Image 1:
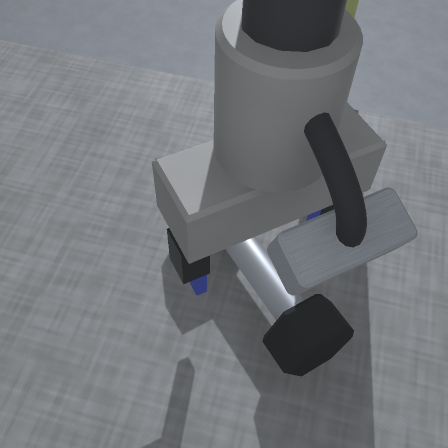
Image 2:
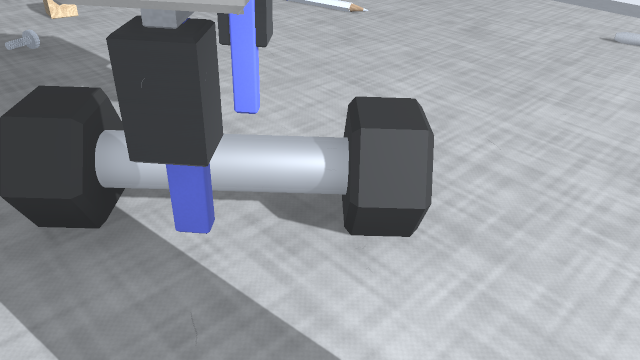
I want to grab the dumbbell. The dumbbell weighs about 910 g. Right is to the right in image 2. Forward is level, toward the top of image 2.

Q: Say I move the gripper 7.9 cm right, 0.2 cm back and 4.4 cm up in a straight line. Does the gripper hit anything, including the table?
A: No.
